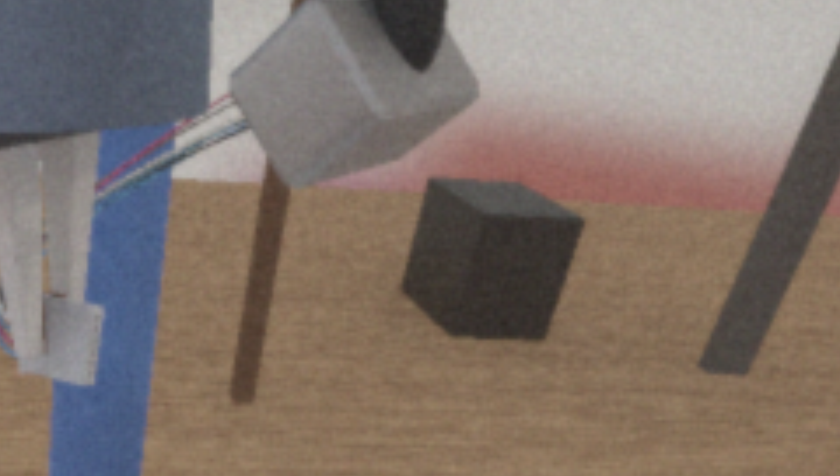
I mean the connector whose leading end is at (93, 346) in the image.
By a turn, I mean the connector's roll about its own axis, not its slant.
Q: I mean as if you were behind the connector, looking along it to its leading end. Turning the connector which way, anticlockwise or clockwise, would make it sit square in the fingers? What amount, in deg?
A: 14 degrees clockwise
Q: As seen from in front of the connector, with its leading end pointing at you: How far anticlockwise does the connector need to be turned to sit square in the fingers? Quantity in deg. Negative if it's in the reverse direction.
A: +14
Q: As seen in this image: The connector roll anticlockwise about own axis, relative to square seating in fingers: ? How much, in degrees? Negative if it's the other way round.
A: -14
